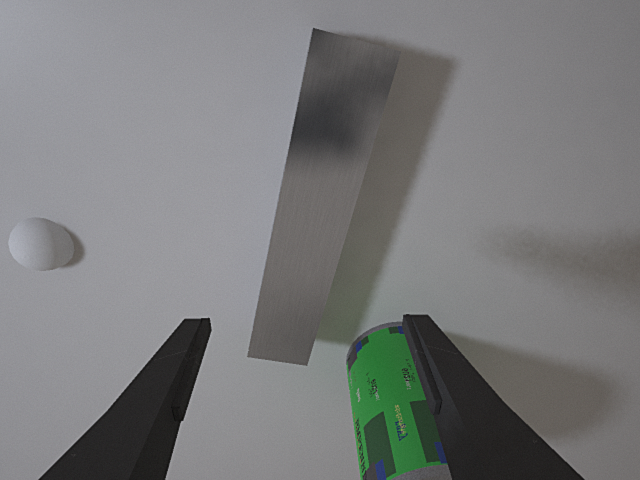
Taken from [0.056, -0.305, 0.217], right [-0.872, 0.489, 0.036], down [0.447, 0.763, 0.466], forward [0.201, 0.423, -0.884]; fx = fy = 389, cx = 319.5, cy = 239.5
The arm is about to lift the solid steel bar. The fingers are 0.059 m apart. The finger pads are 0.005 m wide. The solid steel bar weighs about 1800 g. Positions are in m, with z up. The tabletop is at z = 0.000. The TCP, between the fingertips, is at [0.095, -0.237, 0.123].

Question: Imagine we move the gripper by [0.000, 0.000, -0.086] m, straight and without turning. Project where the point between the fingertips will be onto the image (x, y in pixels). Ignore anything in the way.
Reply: [306, 210]

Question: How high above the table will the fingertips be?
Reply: 0.037 m

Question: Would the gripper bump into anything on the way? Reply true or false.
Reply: false

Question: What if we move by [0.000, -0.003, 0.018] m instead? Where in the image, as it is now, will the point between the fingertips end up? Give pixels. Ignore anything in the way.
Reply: [303, 359]

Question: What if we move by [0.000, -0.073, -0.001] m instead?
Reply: [149, 106]

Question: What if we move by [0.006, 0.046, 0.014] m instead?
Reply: [362, 451]

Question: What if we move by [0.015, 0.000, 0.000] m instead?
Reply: [266, 340]

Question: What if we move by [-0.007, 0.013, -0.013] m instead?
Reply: [343, 313]

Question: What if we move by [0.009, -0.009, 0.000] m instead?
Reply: [266, 312]

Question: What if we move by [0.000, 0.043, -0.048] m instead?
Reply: [352, 315]

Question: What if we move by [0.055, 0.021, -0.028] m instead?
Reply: [219, 363]
